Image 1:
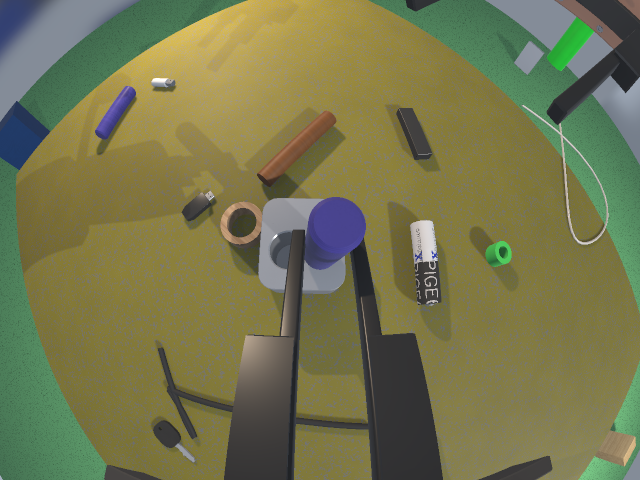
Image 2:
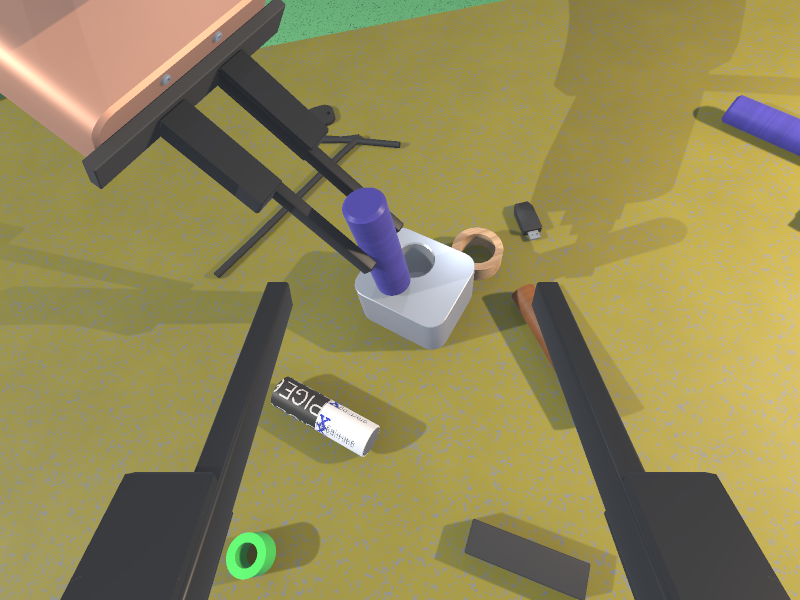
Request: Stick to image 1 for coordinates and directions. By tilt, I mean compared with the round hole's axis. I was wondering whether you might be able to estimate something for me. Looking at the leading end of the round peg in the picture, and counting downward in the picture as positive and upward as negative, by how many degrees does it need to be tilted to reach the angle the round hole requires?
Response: +4°

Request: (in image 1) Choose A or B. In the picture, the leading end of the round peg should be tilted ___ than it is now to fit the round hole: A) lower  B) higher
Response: A

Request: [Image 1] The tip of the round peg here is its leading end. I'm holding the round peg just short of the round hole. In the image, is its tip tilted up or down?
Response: Up

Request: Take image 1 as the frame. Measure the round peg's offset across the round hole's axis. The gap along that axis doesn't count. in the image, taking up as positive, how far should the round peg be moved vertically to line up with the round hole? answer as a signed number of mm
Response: +3 mm

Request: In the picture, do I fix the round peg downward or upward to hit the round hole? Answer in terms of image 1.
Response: Fix it upward in the picture.

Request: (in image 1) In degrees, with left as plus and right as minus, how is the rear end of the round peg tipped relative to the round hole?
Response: -3°

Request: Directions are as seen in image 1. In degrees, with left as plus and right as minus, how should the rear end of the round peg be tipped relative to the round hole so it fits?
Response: +3°

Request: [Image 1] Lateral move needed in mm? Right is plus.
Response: -22 mm

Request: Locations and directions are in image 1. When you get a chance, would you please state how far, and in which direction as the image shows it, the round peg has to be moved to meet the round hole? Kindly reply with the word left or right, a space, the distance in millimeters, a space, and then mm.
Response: left 22 mm

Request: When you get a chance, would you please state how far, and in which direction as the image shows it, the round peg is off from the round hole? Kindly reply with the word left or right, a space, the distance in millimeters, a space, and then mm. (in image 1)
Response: right 22 mm
